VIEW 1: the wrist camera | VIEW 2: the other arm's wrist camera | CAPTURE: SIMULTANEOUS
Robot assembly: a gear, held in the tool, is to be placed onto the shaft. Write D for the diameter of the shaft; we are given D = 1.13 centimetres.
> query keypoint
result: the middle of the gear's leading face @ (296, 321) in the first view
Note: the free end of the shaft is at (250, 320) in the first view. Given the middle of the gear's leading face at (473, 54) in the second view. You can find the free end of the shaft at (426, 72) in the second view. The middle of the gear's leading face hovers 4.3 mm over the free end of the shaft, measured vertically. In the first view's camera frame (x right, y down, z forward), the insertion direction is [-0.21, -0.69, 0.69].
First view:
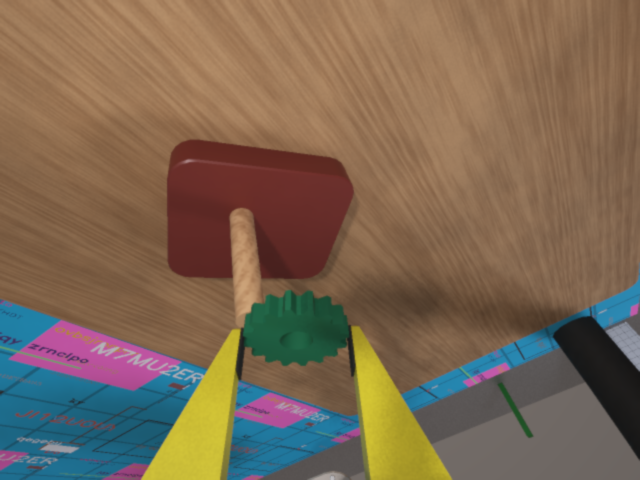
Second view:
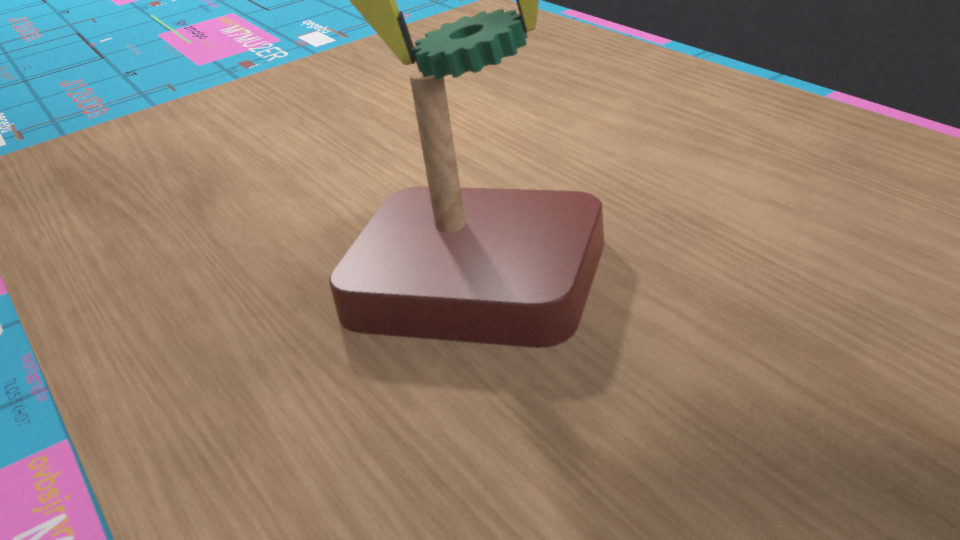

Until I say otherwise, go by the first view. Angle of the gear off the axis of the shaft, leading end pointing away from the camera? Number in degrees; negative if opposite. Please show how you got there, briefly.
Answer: Leading end at (296, 321)
10 mm back along its center line: (296, 346)
If it were straight, that would be at (301, 345)
The difference has a component of 0.3 px towards the camera
At about 1.44 px/mm, that's 0.3 / 1.44 = 0.2 mm
Its tail end leans asin(0.2 / 10) = 1° that way, so its leading end points away from the camera
Final answer: 1

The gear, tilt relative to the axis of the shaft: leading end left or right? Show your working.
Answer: Leading end at (296, 321)
10 mm back along its center line: (296, 346)
If it were straight, that would be at (301, 345)
The difference has a component of 4.8 px left
At about 2.88 px/mm, that's 4.8 / 2.88 = 1.7 mm
Its tail end leans asin(1.7 / 10) = 10° that way, so its leading end points right
Final answer: right

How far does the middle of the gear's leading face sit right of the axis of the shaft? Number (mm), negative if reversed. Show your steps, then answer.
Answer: Leading end at (296, 321), shaft at (250, 320)
Gap along the axis ≈ 4.3 mm
Pushed straight on, it lands at (294, 311)
Its miss has a component of 44.5 px right
Scale that way ≈ 2.71 px/mm
Offset = 44.5 / 2.71 = 16.4 mm
Final answer: 16.4
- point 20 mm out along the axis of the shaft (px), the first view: (255, 371)
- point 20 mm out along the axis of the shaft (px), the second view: (416, 13)
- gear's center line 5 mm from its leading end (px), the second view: (468, 40)
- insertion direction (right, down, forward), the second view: [0.12, 0.83, 0.54]
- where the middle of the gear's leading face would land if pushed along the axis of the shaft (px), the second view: (474, 66)
